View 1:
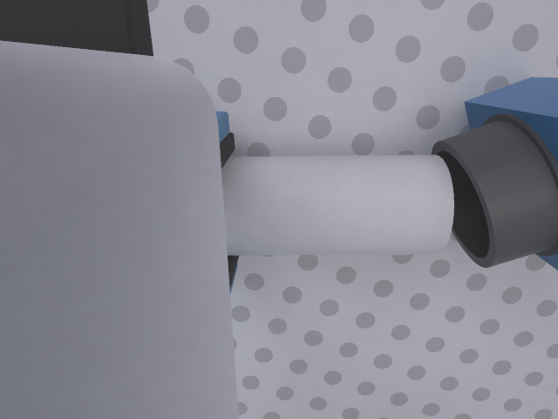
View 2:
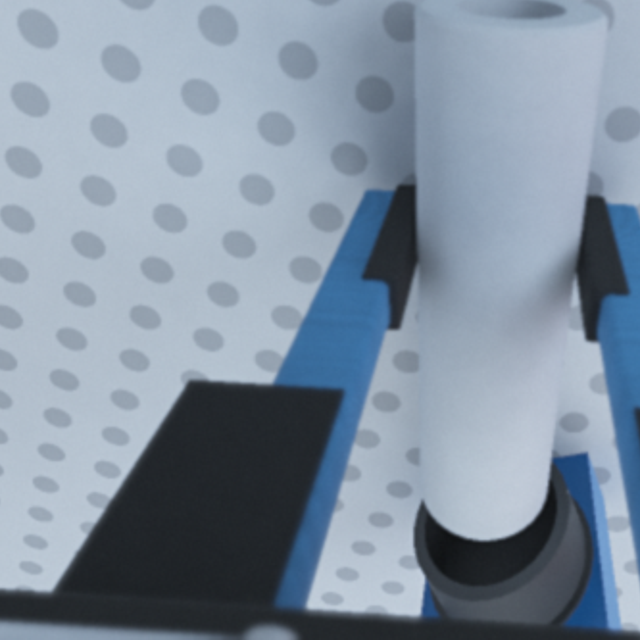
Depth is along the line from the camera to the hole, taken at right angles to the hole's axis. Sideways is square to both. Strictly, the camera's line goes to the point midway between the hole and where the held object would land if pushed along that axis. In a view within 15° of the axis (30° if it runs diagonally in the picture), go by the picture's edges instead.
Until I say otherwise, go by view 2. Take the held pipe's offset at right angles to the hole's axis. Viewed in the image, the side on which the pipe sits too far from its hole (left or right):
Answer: Right
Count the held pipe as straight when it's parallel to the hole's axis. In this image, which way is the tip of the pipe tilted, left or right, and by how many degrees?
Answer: Left, 18 degrees
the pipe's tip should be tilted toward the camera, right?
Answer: yes
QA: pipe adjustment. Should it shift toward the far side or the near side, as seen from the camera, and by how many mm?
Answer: Near side, 5.2 mm
